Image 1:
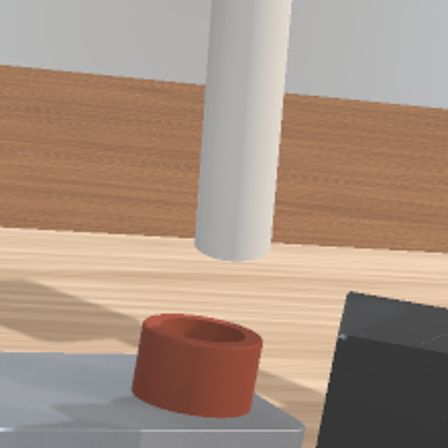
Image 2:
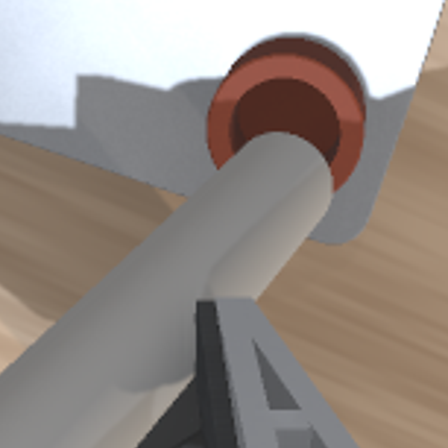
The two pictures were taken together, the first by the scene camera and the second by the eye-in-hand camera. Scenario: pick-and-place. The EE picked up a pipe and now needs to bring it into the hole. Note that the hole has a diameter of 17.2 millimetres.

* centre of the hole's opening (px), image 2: x=284, y=132
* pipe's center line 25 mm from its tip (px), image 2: x=222, y=247
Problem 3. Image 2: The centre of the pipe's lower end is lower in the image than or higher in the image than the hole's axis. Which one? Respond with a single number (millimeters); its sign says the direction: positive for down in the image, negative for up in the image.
2.7
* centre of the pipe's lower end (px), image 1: x=232, y=245
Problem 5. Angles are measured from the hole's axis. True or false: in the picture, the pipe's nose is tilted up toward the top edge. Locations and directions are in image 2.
True
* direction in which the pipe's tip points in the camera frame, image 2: [0.43, -0.33, 0.84]
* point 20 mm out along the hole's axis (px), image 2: x=273, y=166
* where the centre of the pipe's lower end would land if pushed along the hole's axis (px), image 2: x=291, y=150
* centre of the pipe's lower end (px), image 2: x=282, y=182
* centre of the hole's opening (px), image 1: x=203, y=330
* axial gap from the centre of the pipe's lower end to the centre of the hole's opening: 18.4 mm
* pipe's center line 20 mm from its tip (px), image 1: x=239, y=152
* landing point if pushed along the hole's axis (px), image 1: x=216, y=333
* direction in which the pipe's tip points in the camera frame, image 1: [0.03, 0.88, 0.47]
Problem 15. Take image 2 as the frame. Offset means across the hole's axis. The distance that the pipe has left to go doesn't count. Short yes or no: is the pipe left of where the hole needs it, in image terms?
No
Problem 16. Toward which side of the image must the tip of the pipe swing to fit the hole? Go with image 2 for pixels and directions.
Left
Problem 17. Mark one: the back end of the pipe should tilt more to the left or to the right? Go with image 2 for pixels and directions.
right
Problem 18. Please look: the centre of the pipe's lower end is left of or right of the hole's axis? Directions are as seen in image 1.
right
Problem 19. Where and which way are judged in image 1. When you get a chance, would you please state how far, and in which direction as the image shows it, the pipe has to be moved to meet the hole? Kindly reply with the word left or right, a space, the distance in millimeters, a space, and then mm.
left 2.8 mm
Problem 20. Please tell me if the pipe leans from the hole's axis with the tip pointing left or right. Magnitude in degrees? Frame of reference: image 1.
5 degrees right
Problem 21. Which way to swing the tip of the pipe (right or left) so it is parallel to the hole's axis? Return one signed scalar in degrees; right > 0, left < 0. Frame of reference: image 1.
-5
